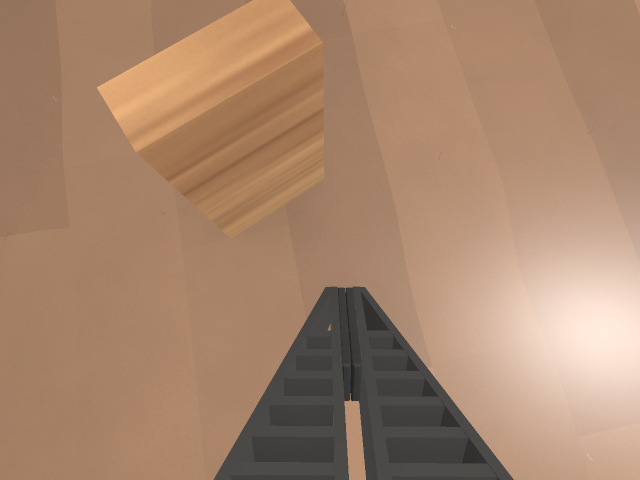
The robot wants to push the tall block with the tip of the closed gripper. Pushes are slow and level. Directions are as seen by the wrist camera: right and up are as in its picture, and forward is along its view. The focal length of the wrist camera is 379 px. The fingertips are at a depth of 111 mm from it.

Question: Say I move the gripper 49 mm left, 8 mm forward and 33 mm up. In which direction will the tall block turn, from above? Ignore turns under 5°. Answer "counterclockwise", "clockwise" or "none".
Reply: clockwise

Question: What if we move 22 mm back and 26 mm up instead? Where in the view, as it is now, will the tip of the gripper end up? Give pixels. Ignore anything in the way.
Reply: (350, 206)

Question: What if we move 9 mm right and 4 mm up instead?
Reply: (376, 288)

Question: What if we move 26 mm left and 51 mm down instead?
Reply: (255, 477)

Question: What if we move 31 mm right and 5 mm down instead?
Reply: (451, 320)
